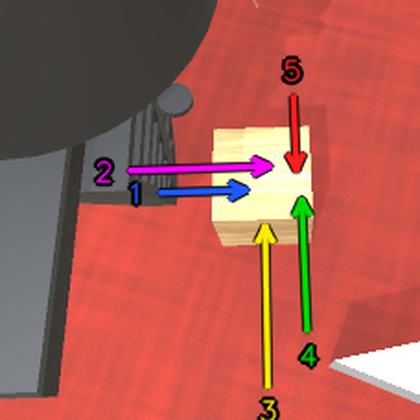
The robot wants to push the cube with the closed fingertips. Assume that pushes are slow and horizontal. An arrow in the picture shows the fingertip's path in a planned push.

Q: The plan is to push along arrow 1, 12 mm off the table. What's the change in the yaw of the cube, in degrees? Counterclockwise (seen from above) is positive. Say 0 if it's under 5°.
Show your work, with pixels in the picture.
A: The push goes from [160, 192] to [245, 190].
In the picture, it goes mostly right.
The center of mass is at [263, 188].
The push's line passes through the center of mass.
Pushing right, through the center of mass, slides it with almost no turn.
Answer: 0
